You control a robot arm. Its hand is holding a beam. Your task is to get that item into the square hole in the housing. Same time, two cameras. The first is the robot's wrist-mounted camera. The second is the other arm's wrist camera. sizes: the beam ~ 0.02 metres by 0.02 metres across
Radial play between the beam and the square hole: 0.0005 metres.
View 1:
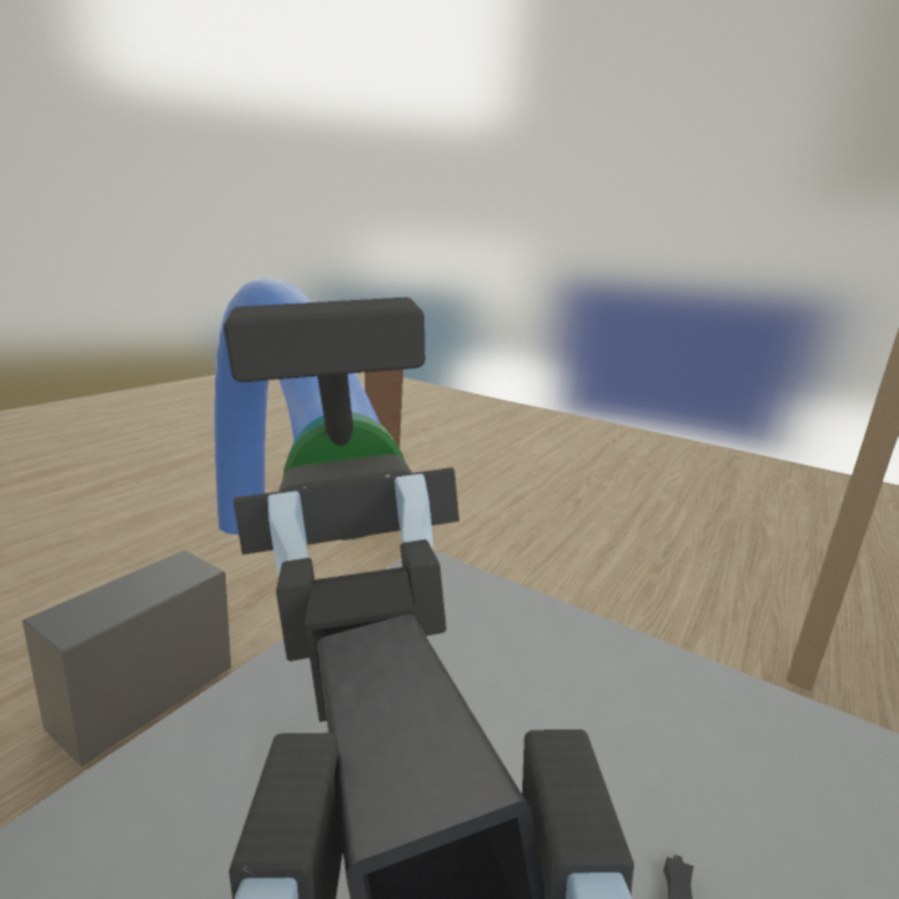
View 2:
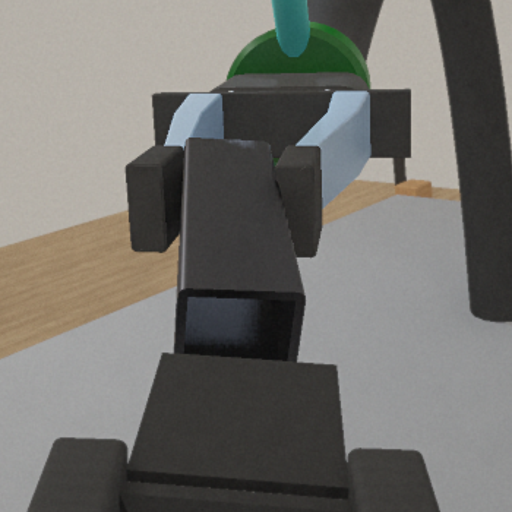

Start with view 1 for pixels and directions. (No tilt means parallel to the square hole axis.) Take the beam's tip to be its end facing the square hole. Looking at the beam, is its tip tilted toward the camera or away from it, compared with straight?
away
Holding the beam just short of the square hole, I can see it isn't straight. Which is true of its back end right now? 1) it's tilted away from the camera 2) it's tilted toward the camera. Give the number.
2
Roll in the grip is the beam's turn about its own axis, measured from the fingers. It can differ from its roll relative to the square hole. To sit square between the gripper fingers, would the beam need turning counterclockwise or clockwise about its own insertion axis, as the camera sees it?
Clockwise
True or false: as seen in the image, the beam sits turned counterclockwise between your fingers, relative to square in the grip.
True
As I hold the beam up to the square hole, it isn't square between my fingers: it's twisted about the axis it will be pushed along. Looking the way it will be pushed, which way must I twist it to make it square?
Clockwise
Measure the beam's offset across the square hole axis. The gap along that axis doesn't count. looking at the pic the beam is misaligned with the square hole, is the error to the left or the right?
to the right
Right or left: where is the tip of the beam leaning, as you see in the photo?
left
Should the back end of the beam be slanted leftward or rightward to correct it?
It should be slanted leftward.
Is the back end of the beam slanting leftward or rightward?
It slants rightward.
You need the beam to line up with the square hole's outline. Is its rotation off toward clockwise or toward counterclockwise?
It's off toward counterclockwise.
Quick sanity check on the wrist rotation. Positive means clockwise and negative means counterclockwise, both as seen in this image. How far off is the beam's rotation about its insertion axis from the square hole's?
-3°
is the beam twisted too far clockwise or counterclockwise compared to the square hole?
counterclockwise
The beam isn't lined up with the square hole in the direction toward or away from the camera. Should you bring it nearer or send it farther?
Farther
